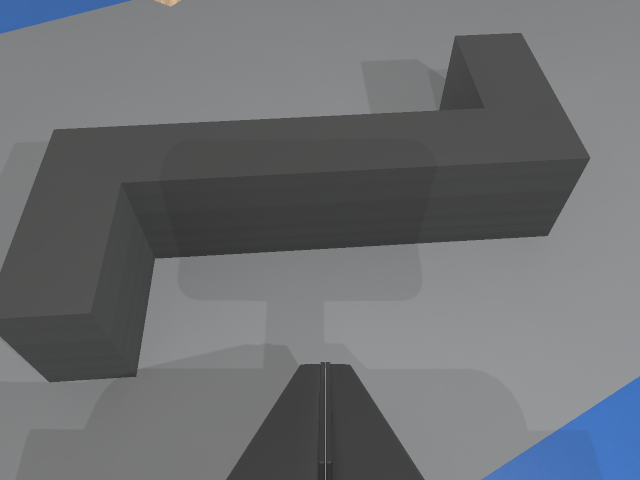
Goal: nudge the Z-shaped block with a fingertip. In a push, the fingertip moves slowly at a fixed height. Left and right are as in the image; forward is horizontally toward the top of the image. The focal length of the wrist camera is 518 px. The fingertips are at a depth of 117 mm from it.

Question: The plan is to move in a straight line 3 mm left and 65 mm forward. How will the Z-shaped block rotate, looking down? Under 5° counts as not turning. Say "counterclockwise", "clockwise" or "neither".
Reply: neither

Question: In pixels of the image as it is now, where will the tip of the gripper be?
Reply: (315, 169)
